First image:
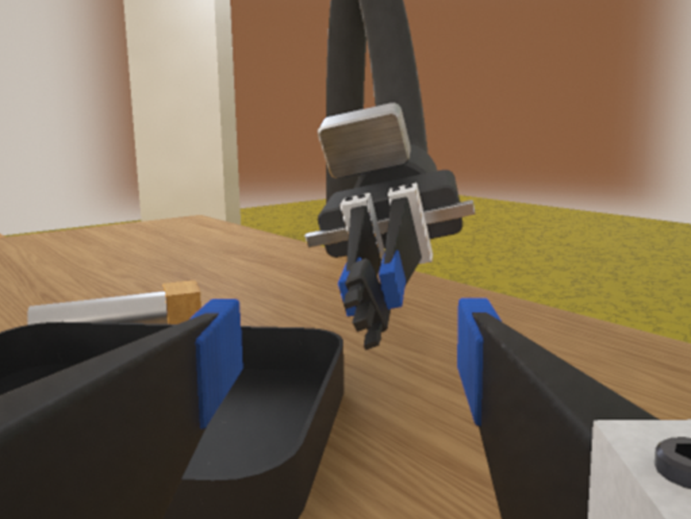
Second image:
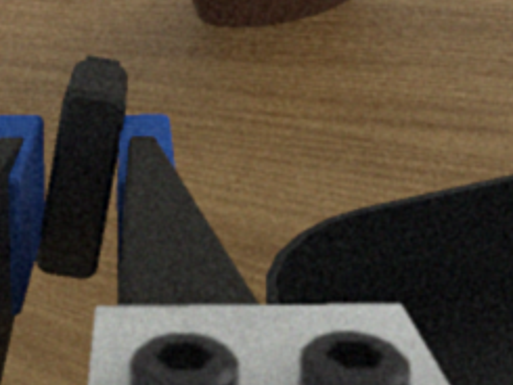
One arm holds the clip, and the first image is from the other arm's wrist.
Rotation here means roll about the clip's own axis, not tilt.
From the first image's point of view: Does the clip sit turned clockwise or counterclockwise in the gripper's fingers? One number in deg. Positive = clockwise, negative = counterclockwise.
-10

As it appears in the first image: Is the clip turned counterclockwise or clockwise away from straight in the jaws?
Counterclockwise

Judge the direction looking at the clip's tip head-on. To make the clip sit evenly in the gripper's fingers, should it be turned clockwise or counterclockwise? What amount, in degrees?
Clockwise, 10 degrees
